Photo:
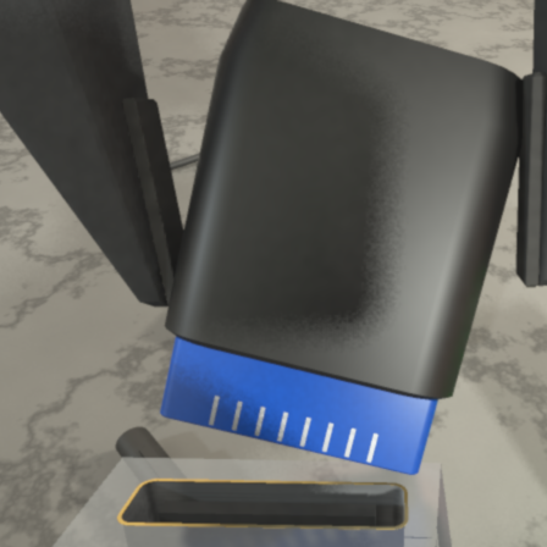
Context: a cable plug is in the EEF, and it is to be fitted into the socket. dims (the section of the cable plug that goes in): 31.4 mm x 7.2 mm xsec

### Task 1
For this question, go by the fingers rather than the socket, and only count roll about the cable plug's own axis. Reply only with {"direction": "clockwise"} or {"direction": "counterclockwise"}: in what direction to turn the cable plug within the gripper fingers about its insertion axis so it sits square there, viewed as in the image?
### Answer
{"direction": "clockwise"}

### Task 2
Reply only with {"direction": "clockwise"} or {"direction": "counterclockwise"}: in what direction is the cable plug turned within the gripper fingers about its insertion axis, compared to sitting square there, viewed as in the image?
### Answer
{"direction": "counterclockwise"}

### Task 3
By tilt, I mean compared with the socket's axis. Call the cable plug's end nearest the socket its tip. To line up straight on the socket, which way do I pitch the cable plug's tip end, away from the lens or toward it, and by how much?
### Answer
Away from the lens, 12°

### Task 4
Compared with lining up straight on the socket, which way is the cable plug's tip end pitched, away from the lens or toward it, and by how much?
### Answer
Toward the lens, 12°

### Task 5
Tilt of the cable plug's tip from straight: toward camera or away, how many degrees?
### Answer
Toward, 12°

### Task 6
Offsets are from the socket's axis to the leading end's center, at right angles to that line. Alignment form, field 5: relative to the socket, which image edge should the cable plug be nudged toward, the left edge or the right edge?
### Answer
Left edge

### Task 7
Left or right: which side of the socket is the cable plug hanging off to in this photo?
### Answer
right

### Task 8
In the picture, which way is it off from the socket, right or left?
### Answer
right

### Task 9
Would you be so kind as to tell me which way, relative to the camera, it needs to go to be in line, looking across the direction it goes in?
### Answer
Toward the camera

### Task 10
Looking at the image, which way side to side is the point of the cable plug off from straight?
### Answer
Left

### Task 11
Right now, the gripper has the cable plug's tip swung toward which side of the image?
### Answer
Left
